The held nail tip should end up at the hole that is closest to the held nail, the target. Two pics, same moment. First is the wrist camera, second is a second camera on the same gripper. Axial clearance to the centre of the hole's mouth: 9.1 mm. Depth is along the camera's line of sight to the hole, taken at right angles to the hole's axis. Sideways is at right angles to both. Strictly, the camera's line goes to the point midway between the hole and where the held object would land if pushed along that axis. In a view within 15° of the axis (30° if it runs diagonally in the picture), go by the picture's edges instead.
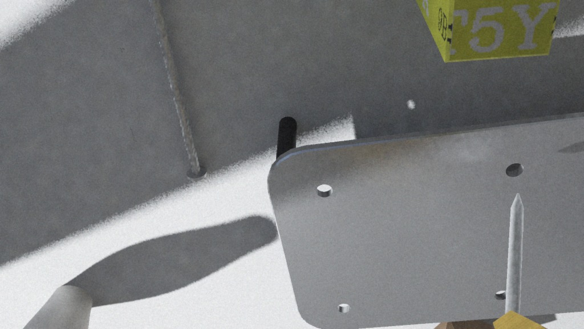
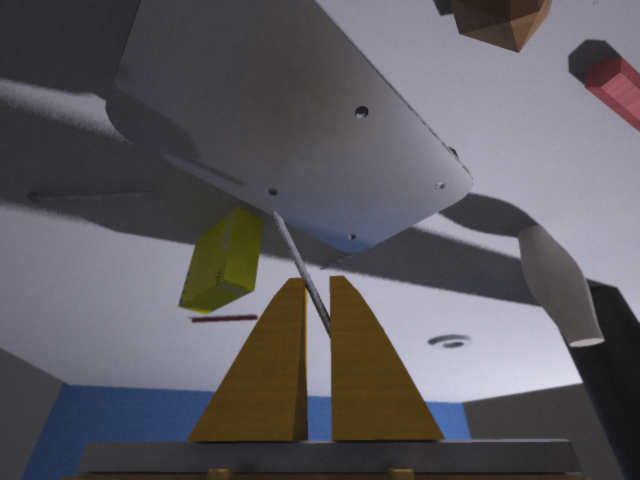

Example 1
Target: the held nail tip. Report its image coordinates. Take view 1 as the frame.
(518, 193)
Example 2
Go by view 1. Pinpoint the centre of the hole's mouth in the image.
(514, 170)
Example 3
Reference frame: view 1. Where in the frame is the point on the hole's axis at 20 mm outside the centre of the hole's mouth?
(543, 226)
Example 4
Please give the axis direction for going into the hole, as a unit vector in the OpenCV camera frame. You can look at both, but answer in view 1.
[0.03, -0.59, 0.80]
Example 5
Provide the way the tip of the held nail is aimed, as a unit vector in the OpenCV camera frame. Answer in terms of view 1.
[0.27, -0.80, 0.54]
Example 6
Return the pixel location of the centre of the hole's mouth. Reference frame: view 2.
(273, 191)
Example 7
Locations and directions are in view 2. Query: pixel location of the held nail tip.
(274, 211)
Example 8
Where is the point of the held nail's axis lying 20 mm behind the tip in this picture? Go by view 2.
(293, 251)
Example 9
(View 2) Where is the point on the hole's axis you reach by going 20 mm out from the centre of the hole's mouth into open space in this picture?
(268, 232)
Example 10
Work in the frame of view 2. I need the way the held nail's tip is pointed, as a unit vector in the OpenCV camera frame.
[-0.41, -0.74, 0.53]
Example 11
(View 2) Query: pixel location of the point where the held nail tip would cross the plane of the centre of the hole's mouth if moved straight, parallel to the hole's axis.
(276, 194)
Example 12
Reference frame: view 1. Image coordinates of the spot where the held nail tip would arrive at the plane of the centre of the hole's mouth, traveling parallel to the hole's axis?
(506, 169)
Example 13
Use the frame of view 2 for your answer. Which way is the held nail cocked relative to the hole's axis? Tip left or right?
Left
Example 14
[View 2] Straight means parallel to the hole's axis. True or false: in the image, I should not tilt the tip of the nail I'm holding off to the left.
True
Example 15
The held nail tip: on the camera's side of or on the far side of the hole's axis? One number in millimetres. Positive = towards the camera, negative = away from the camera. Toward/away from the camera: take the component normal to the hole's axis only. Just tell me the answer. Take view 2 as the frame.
-1.4
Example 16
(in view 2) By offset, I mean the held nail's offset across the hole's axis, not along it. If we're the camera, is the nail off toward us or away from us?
away from us
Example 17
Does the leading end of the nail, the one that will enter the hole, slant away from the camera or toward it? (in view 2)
away
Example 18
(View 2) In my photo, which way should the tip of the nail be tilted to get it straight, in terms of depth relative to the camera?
Toward the camera
